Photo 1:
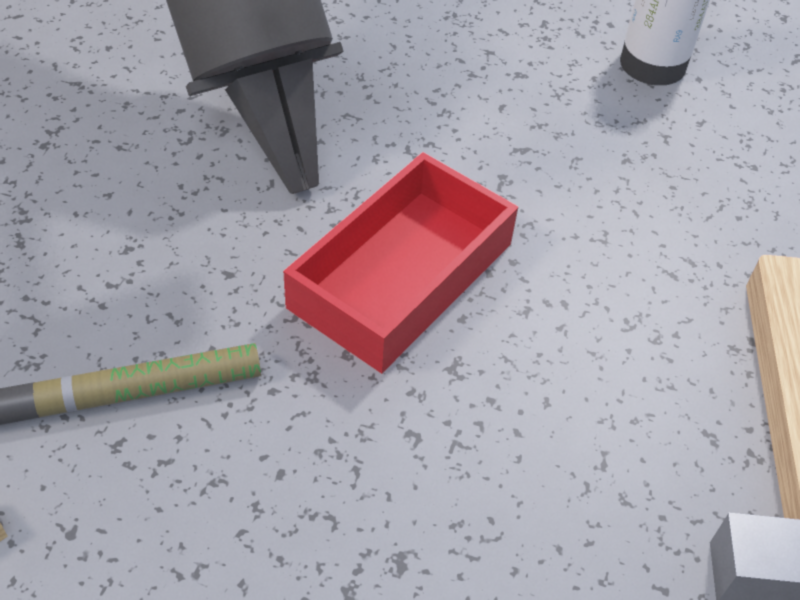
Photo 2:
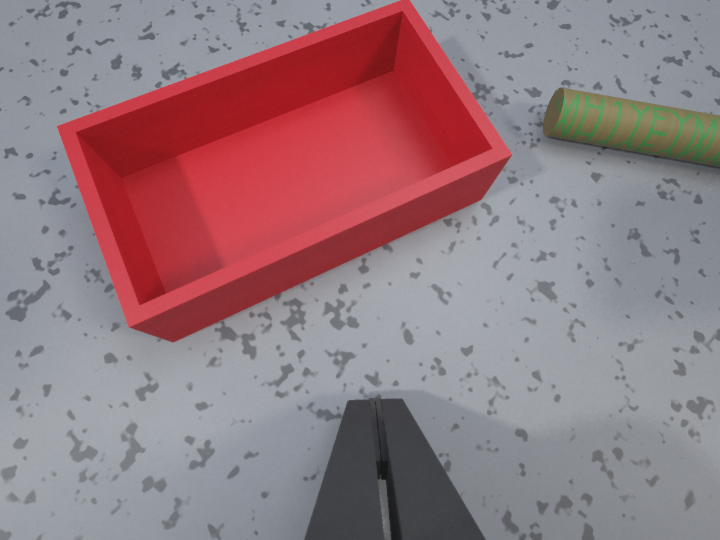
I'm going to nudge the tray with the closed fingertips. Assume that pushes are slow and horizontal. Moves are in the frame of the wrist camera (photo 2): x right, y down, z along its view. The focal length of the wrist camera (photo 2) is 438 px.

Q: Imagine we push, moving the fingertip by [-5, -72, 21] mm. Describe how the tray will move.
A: It slides, and turns counterclockwise by about 25° (seen from above).
